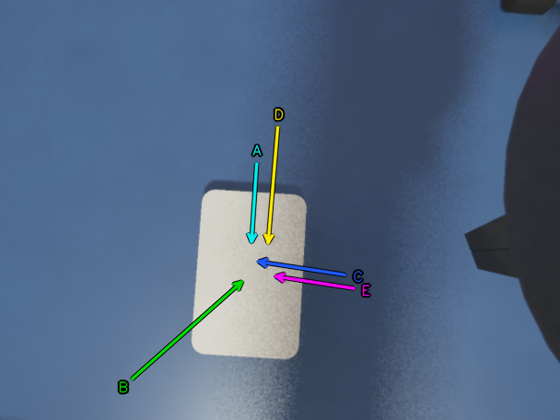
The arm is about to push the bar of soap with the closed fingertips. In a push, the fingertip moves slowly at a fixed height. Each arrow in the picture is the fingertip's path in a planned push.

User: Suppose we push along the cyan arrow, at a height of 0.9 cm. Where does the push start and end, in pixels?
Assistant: From (256, 163) to (251, 241)

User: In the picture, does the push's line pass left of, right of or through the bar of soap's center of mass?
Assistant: Through it

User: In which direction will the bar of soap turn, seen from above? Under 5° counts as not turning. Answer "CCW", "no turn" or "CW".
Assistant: no turn
